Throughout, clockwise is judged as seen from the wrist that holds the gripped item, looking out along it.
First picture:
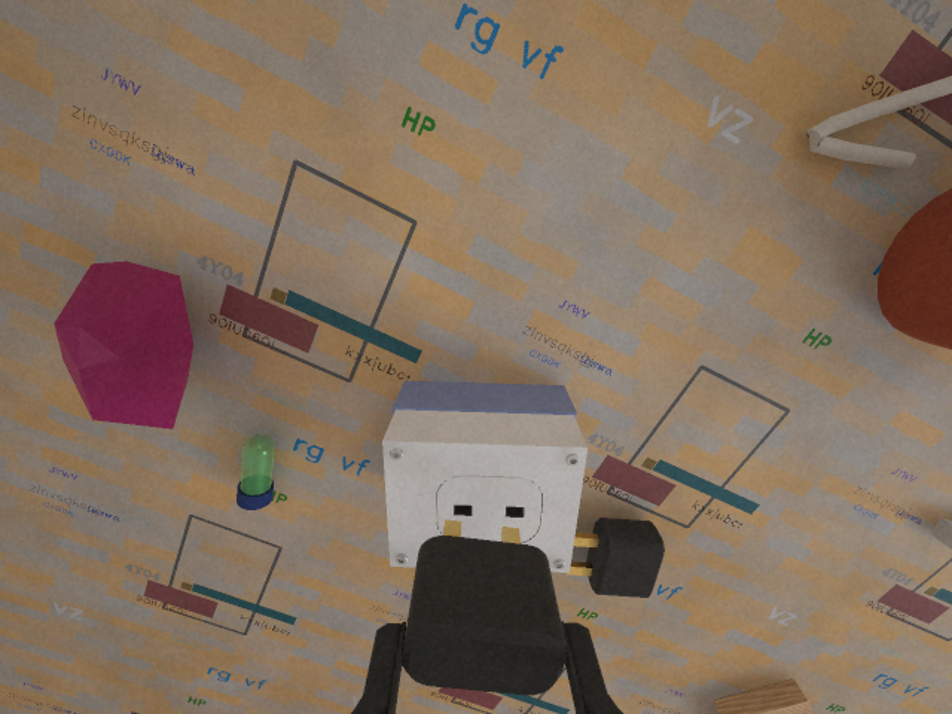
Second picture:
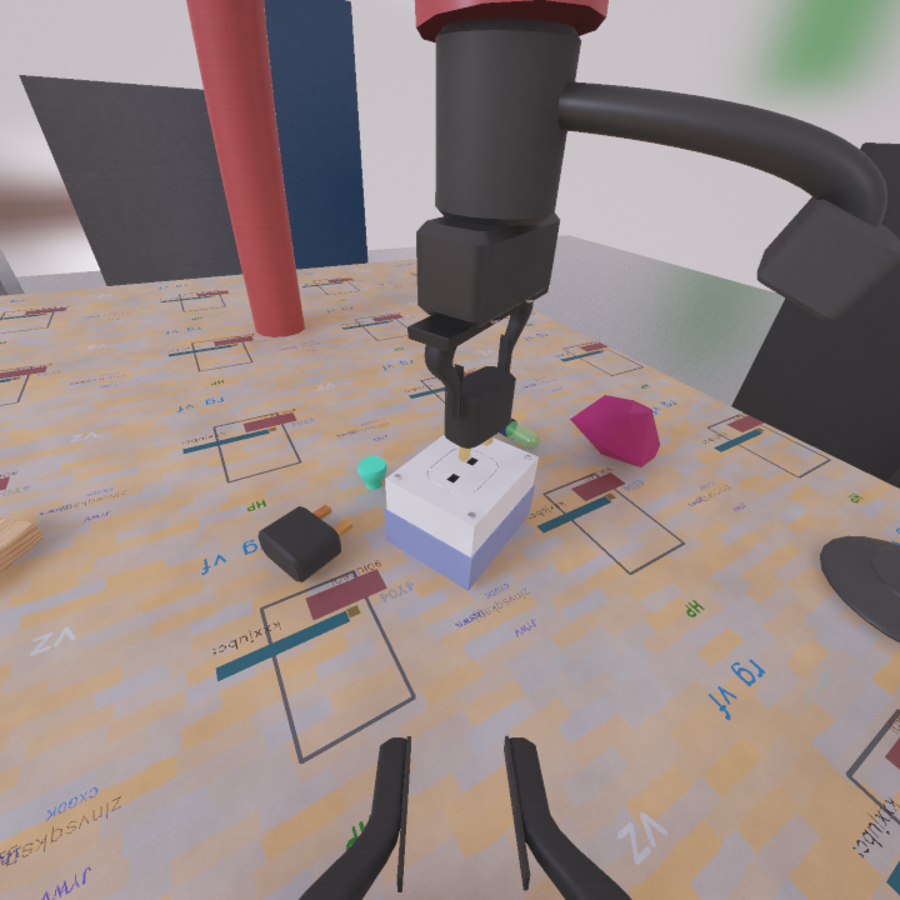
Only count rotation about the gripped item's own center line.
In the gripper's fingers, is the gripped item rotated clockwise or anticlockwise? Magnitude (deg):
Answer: Clockwise, 7 degrees
